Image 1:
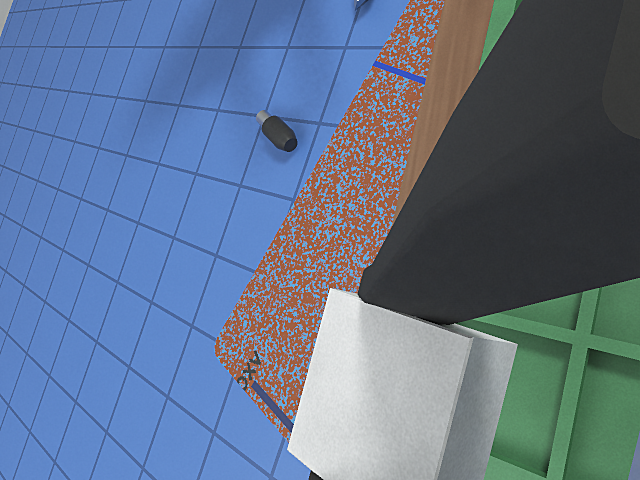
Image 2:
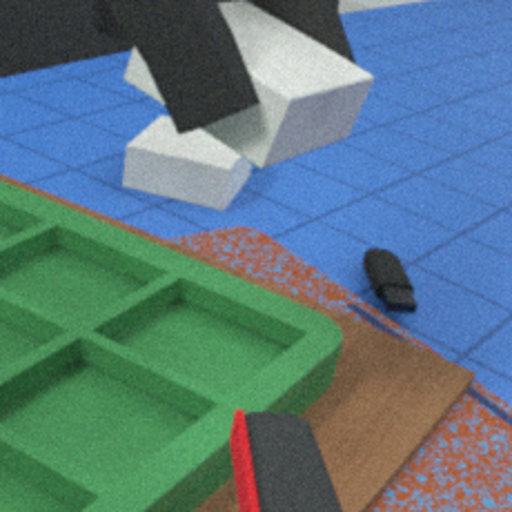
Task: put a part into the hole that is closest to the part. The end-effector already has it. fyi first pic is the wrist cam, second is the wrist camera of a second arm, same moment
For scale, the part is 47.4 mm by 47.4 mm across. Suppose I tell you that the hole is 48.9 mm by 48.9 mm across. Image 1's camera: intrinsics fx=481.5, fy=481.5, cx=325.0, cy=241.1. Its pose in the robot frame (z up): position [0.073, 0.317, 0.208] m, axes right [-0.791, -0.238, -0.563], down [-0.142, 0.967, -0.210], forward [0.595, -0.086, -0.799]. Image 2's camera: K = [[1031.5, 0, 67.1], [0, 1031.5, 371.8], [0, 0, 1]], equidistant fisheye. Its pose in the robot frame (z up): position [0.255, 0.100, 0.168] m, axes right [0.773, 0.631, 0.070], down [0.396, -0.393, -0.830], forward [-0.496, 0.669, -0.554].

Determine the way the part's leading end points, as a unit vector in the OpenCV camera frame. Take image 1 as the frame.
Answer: [0.73, 0.21, 0.65]

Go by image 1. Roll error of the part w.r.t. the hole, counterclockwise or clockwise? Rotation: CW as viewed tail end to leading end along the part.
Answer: Clockwise

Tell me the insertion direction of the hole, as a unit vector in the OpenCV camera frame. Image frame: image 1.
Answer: [0.56, 0.21, 0.80]

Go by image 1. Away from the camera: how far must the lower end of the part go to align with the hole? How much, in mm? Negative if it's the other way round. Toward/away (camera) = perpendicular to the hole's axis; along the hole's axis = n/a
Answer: -0.5

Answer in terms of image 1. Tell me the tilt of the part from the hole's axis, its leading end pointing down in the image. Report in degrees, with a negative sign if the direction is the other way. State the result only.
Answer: 4.3

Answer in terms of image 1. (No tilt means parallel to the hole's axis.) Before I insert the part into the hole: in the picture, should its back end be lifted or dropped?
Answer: Dropped

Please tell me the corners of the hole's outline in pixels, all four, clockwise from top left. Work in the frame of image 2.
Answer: (91, 330), (181, 277), (308, 332), (228, 396)

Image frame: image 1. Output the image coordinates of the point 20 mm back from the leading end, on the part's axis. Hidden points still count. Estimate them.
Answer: (367, 401)

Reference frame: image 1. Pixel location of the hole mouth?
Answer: (492, 388)

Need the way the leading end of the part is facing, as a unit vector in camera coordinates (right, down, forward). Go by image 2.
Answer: [-0.26, 0.73, 0.64]

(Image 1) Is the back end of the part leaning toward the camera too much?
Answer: No

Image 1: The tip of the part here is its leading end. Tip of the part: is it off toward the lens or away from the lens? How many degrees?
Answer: Toward the lens, 12.3°

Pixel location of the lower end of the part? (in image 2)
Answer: (239, 109)

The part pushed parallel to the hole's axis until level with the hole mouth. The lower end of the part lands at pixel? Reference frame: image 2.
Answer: (204, 330)

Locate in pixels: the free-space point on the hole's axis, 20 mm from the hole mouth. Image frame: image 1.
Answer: (476, 390)

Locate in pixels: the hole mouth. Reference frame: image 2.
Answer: (202, 331)

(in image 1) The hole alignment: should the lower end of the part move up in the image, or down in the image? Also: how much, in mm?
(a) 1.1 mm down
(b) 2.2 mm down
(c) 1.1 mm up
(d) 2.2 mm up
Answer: c

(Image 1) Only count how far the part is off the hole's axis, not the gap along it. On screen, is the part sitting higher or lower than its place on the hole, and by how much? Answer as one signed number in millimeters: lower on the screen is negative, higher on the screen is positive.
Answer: -1.1 mm

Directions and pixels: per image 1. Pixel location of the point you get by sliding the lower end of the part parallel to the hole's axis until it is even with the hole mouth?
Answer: (491, 391)

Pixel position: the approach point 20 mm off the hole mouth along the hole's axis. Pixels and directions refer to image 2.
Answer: (212, 274)

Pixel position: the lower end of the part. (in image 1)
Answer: (416, 401)

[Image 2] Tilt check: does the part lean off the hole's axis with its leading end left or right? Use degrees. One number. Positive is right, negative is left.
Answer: -12.0

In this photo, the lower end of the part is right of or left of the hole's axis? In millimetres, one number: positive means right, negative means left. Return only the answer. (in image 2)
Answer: 0.6
